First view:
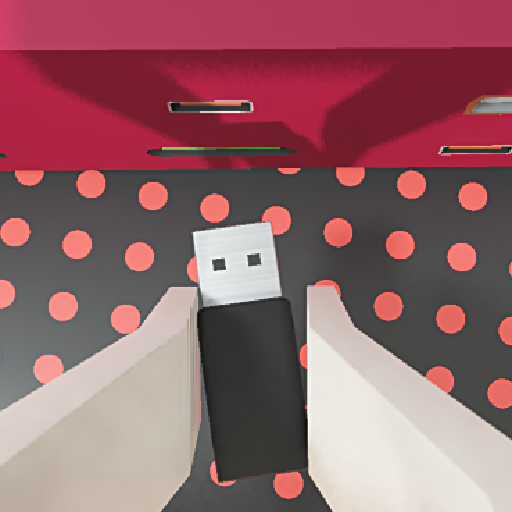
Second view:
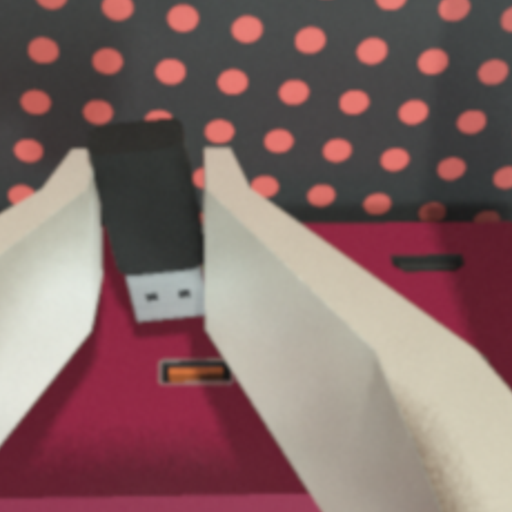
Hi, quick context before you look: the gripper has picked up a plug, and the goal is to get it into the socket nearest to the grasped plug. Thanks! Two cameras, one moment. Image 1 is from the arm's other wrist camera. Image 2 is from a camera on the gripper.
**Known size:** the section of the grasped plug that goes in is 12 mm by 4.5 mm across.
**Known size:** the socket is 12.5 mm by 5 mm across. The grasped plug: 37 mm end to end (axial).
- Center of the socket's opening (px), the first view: x=210, y=106
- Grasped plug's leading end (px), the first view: x=232, y=228
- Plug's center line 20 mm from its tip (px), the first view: x=250, y=358
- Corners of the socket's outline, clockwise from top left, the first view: x=169, y=102, x=249, y=101, x=250, y=111, x=172, y=111
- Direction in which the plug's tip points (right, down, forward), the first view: [-0.15, -0.97, 0.18]
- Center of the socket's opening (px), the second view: x=196, y=371
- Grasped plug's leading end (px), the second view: x=173, y=308
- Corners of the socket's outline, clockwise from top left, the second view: x=161, y=361, x=230, y=360, x=231, y=381, x=161, y=382
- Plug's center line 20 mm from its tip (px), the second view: x=153, y=222
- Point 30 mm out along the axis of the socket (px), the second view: x=194, y=248
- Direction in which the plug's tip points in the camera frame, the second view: [0.12, 0.75, 0.65]
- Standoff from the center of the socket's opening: 20.5 mm
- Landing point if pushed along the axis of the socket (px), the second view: x=176, y=390
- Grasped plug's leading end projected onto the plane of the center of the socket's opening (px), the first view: x=231, y=98

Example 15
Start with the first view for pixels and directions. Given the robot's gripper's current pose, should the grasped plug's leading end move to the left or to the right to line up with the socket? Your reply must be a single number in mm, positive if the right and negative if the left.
-3.3

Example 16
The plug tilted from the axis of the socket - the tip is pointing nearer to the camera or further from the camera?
Further

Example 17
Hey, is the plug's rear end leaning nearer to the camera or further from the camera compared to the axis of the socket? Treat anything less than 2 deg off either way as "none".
Nearer

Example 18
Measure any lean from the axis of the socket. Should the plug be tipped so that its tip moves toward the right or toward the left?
Its tip should move toward the right.

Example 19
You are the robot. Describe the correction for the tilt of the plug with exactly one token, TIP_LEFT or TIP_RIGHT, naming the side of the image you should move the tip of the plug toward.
TIP_RIGHT

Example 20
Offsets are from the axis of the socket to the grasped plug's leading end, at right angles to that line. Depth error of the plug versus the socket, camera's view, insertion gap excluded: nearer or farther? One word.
nearer

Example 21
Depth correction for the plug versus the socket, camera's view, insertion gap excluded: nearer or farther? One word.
farther
